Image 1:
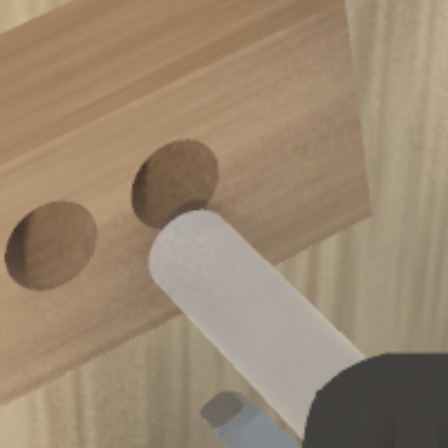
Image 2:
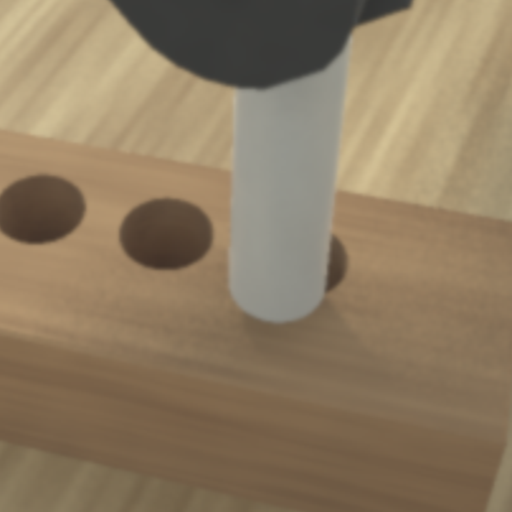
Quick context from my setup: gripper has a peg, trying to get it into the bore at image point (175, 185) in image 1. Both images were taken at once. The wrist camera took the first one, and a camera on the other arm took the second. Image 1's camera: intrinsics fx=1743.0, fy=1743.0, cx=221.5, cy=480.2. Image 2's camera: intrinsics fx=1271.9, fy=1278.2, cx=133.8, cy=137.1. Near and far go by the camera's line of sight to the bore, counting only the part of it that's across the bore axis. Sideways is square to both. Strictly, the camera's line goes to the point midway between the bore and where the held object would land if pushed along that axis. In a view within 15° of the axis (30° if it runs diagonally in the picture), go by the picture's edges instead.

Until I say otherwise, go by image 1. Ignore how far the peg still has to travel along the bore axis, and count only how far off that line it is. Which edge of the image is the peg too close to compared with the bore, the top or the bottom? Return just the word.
bottom

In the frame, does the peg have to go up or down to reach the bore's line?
It has to go up in the frame.

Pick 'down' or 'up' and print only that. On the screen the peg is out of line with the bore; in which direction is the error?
down

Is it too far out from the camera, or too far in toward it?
Too far out from the camera, 5 mm.

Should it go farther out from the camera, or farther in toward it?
Farther in toward the camera, 5 mm.

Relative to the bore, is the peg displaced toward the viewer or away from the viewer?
Away from the viewer
